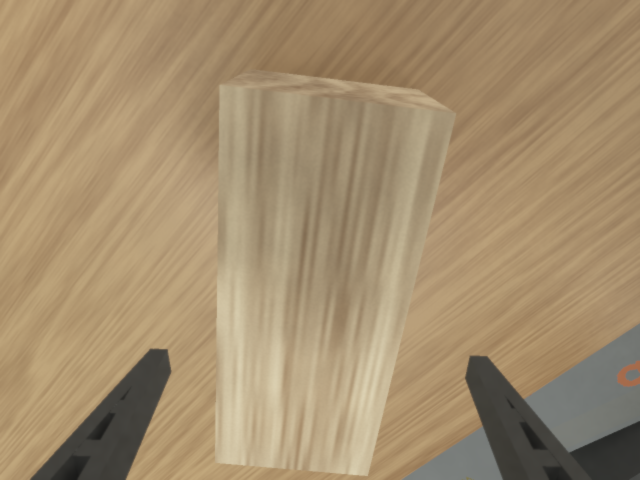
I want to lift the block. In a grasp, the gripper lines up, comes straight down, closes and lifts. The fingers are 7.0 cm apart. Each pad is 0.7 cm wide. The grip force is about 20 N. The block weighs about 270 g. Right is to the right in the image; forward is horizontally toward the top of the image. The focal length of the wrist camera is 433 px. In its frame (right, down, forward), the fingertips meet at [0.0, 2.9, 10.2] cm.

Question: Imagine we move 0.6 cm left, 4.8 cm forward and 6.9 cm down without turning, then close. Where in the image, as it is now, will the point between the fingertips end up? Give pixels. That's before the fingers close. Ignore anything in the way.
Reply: [302, 106]

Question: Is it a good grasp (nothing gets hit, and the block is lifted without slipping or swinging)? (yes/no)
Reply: no

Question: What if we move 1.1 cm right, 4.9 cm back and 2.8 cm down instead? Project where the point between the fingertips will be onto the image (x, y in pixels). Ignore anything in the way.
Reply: [353, 419]

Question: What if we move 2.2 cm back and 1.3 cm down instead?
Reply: [319, 392]

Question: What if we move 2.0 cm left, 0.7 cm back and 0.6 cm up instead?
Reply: [232, 404]

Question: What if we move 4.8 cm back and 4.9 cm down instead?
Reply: [320, 371]
